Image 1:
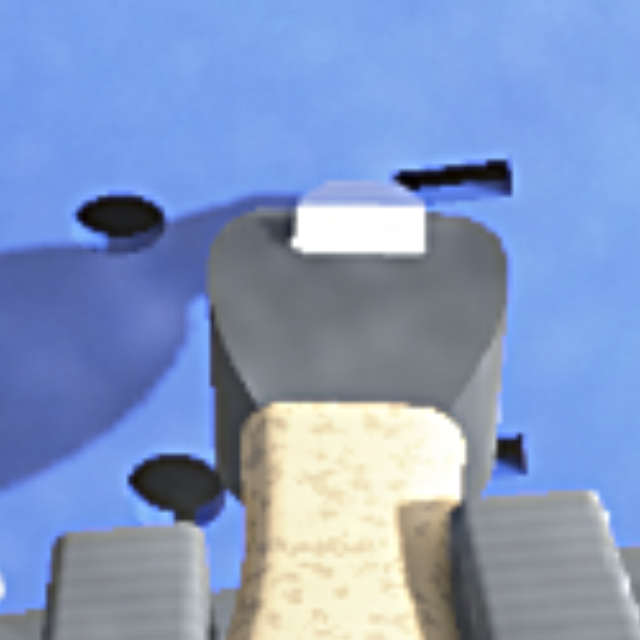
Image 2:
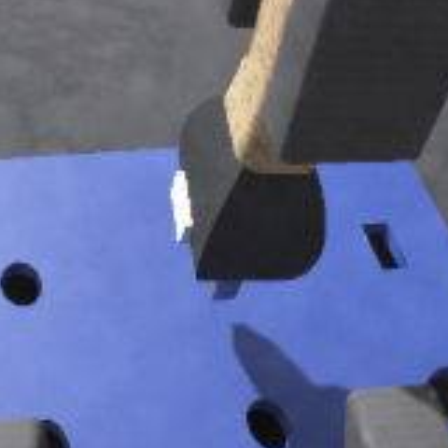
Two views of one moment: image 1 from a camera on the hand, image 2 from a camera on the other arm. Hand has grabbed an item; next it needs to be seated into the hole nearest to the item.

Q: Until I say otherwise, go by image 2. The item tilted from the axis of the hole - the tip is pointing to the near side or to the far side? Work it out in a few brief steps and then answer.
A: Tip at (212,285)
30 mm back along its center line: (251,183)
If it were straight, that would be at (246,171)
The difference has a component of 9.6 px to the near side
At about 4.34 px/mm, that's 9.6 / 4.34 = 2.2 mm
Its rear end leans asin(2.2 / 30) = 4° that way, so its tip points to the far side
Answer: far side

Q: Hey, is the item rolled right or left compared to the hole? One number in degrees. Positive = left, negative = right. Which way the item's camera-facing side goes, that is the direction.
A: 7

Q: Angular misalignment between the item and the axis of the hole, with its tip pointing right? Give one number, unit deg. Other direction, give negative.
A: -2

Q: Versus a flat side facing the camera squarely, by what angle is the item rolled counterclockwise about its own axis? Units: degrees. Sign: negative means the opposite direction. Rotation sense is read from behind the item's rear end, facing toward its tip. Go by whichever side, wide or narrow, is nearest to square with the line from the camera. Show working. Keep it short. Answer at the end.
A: Across its tip, its midline runs from (206,285) to (219,285)
Square to the camera, that would run from (206,283) to (218,287)
So it's rolled about 25° counterclockwise
Answer: 25

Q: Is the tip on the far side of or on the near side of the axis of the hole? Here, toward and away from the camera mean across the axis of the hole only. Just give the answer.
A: near side
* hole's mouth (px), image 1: (452,184)
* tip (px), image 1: (362,191)
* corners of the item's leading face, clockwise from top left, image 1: (329,180), (397,182), (396,202), (328,200)
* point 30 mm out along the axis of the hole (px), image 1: (489,349)
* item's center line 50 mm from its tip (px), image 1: (348,531)
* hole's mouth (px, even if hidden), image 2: (213,263)
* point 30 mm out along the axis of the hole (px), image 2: (244,155)
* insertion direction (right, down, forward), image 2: [-0.14, 0.63, 0.76]
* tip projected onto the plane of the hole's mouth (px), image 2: (207,304)
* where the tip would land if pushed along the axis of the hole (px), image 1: (359,162)
